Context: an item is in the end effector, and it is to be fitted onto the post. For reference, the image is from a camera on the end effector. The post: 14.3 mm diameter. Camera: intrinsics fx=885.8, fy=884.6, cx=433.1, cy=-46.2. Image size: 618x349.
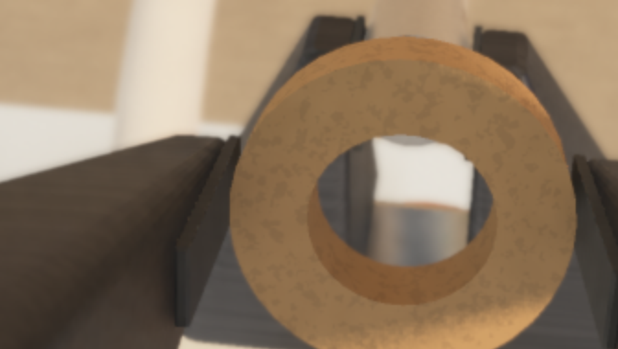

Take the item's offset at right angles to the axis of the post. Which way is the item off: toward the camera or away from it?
Away from the camera, 7 mm.

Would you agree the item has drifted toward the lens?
No

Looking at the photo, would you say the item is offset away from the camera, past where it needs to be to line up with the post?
Yes
